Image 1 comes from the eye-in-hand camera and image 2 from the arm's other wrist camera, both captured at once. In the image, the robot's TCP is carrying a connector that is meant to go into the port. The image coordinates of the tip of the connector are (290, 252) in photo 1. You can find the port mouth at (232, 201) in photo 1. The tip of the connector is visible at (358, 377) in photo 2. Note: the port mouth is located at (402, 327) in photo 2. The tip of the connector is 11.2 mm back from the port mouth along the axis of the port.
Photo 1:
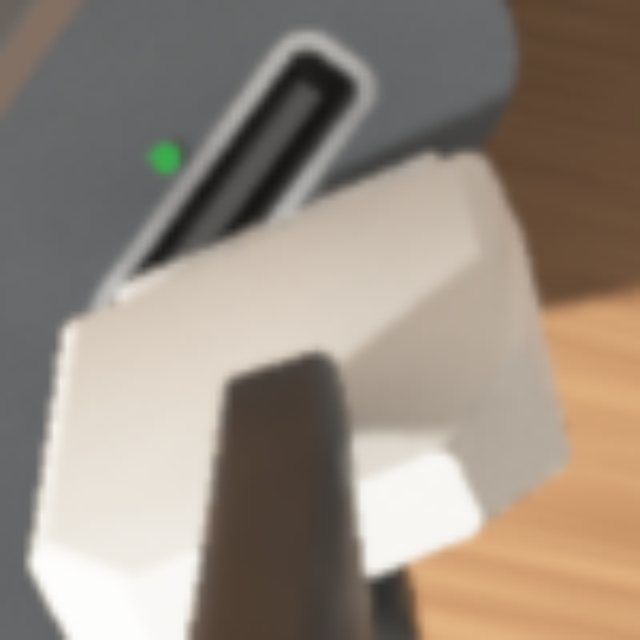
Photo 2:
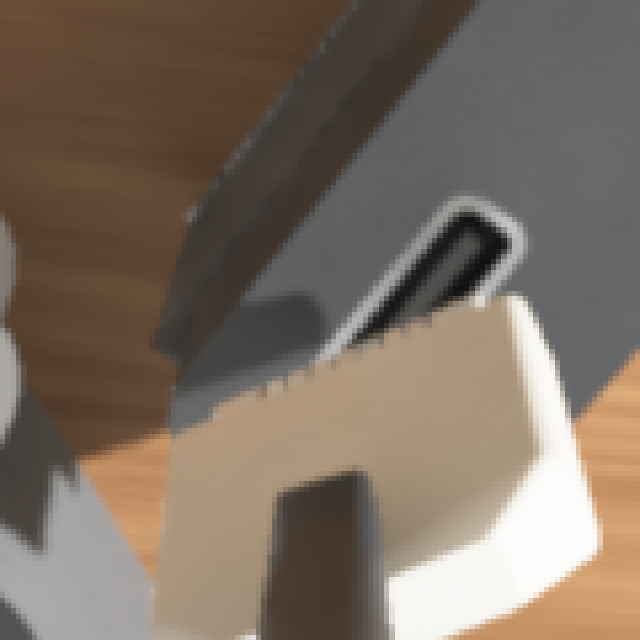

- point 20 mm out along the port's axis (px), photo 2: (391, 433)
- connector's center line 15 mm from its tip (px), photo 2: (362, 447)
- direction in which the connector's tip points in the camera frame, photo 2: [0.02, -0.32, 0.95]
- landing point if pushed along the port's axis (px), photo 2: (366, 320)
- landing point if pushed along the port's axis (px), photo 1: (275, 208)
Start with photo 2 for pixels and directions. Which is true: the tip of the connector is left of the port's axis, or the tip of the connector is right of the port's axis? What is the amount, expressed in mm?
left, 3.1 mm
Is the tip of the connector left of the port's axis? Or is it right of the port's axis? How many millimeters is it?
left, 3.1 mm
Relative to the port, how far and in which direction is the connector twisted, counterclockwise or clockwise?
It's twisted 29° clockwise.
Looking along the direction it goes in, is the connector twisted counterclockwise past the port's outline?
No.
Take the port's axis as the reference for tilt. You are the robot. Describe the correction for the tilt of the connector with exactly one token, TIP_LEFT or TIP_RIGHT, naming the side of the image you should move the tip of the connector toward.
TIP_RIGHT
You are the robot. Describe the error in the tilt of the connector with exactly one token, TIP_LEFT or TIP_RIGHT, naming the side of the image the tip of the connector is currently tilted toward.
TIP_LEFT
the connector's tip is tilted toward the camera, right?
no
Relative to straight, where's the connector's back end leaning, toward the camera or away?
It's leaning toward the camera.
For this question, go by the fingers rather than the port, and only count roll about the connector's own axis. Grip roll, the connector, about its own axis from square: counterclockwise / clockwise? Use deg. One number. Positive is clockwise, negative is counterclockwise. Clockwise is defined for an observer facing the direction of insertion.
-6
